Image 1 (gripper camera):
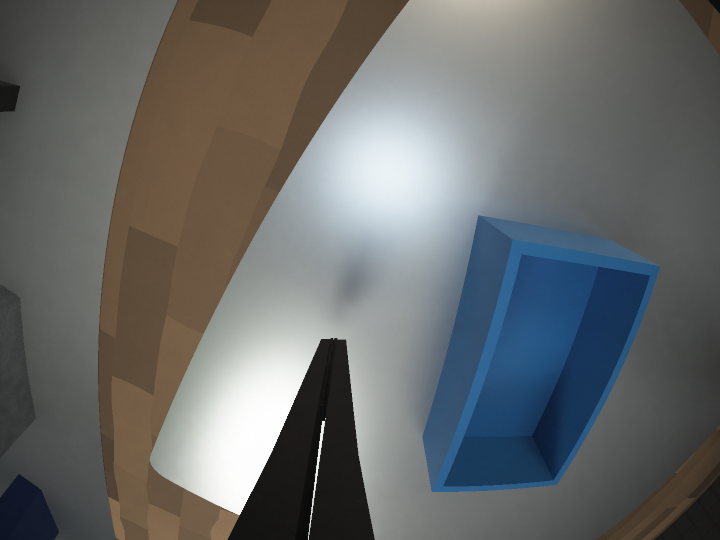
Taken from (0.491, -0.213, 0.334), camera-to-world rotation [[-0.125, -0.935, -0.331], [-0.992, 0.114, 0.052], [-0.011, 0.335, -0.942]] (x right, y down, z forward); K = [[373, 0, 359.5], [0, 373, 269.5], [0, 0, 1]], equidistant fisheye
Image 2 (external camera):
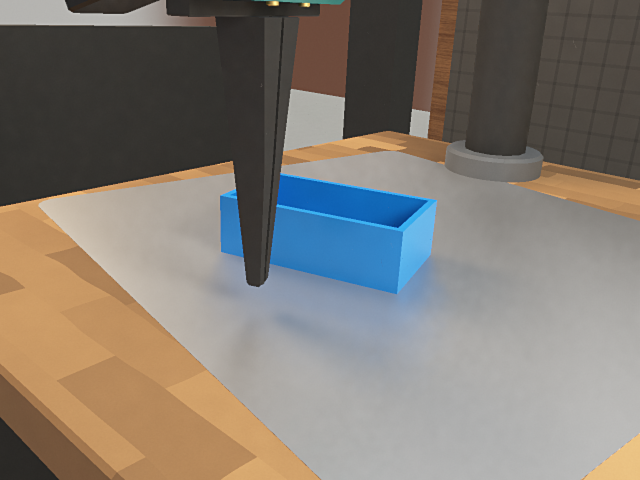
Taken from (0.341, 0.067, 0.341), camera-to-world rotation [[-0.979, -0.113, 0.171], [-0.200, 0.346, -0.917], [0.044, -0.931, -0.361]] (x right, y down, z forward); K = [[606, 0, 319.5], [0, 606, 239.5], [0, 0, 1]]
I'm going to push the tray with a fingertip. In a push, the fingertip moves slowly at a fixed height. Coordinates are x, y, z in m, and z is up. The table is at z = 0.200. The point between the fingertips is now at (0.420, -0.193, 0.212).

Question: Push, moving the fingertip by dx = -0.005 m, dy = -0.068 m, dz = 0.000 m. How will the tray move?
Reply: It slides, and turns clockwise by about 15° (seen from above).
